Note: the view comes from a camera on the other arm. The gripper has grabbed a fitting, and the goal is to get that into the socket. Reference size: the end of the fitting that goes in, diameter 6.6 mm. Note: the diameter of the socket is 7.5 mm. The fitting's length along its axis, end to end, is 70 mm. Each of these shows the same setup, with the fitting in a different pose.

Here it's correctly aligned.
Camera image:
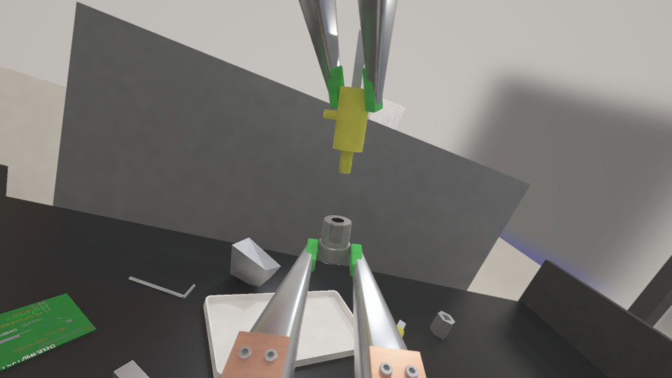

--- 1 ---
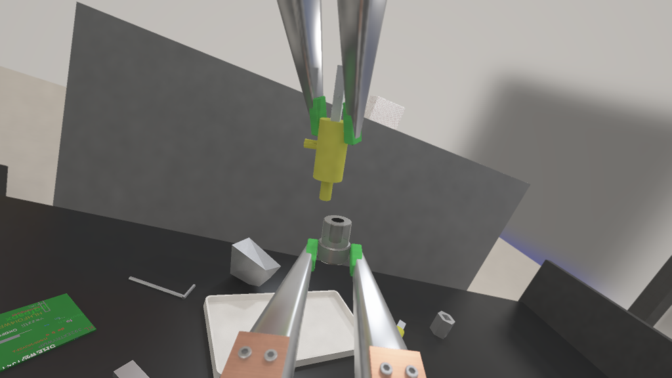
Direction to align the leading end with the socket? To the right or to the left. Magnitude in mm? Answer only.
8.9 mm right
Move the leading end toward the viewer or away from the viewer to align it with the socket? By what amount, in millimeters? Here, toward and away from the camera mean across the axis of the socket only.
0.2 mm toward
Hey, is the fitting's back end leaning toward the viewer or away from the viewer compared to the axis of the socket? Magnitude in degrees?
4° toward
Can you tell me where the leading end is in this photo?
(324,198)
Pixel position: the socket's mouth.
(337,220)
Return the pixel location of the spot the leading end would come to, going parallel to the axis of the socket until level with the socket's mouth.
(322,218)

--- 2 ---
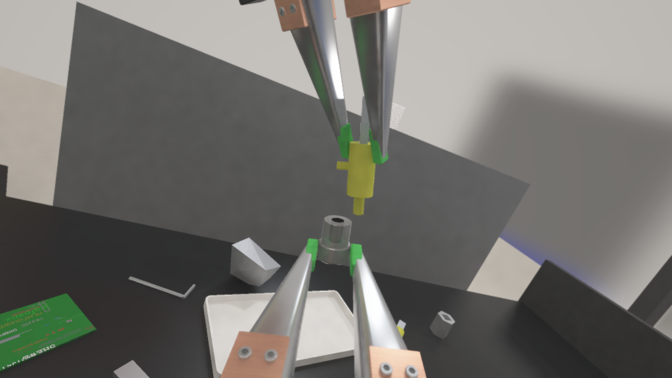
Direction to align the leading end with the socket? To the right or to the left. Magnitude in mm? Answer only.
11.5 mm left
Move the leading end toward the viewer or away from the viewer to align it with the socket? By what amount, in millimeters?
16.2 mm toward
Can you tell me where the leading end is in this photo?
(358,213)
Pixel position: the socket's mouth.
(337,220)
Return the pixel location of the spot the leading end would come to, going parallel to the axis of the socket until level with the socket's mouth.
(358,214)

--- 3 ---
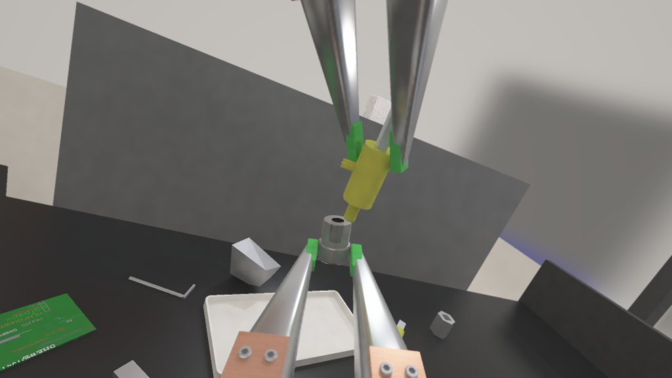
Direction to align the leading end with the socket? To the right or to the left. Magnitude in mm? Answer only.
6.2 mm left
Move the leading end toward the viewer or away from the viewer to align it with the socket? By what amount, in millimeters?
5.1 mm away
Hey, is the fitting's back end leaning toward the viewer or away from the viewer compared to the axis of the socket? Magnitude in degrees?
10° toward
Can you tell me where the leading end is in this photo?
(348,218)
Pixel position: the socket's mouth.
(337,220)
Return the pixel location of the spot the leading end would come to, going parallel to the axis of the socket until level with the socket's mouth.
(348,224)

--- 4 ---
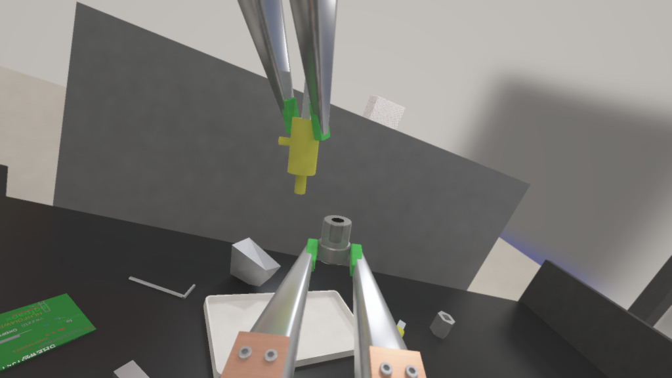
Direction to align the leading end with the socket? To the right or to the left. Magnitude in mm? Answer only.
24.4 mm right
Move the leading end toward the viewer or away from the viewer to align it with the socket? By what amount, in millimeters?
12.8 mm toward
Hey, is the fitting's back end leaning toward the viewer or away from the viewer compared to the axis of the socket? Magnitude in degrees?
0°
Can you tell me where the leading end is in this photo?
(299,192)
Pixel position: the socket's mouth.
(337,220)
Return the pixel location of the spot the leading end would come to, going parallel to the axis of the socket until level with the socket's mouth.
(298,208)

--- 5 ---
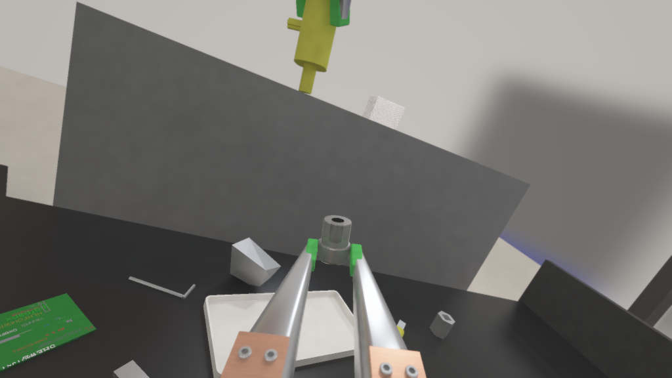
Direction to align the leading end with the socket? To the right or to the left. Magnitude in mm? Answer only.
25.7 mm right
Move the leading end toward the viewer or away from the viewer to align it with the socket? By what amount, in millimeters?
3.5 mm away
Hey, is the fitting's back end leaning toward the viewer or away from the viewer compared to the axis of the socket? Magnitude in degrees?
4° away
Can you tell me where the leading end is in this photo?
(304,92)
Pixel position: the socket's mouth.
(337,220)
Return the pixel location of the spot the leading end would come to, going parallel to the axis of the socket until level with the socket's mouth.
(292,217)

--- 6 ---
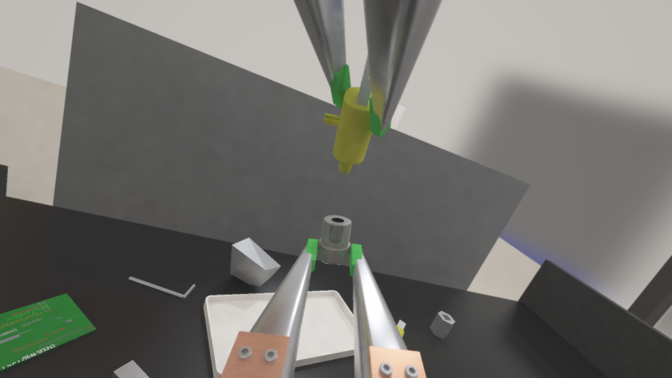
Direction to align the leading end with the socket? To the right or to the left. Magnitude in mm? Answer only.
0.1 mm right
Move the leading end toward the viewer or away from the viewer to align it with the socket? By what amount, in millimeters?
2.6 mm away
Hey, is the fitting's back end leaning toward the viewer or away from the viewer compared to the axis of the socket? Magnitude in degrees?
34° toward
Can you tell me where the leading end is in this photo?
(344,169)
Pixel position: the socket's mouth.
(337,220)
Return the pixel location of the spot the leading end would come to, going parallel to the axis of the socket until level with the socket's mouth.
(337,221)

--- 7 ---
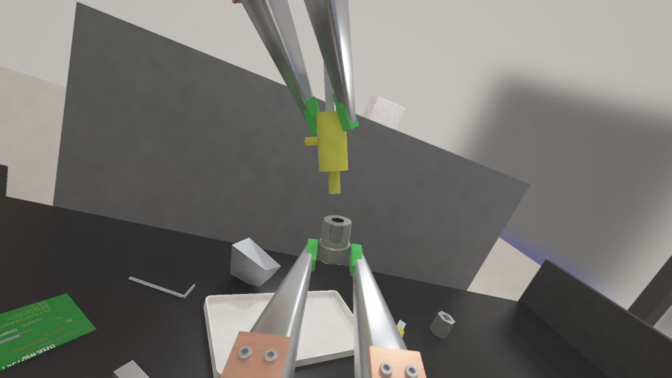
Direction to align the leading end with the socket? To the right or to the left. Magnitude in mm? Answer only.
3.8 mm right
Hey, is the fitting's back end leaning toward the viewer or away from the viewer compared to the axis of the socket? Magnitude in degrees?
9° away
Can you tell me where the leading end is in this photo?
(334,193)
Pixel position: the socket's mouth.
(337,220)
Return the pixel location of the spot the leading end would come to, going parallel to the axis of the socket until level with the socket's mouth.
(331,219)
